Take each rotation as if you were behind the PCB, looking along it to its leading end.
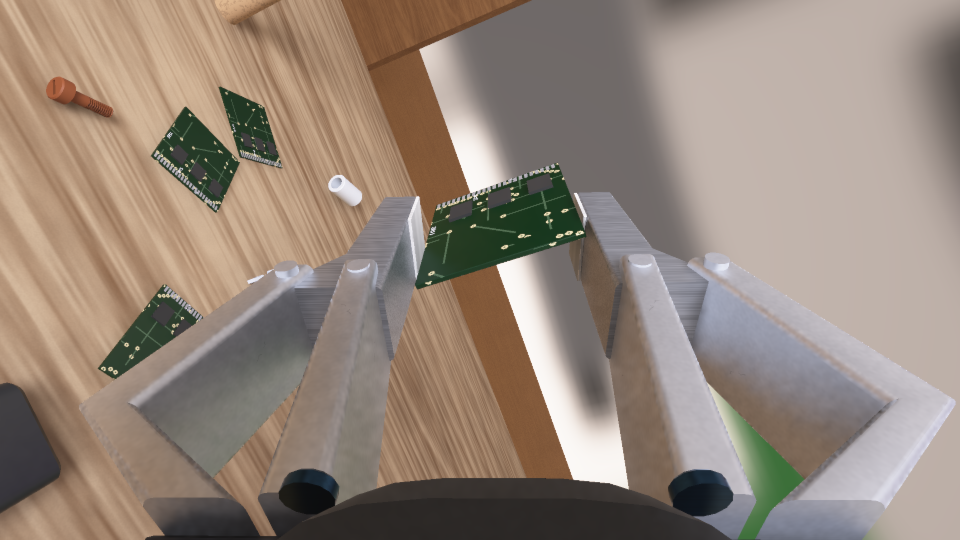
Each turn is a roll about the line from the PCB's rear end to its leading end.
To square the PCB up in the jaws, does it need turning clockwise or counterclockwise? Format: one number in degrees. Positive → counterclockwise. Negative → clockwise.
-19
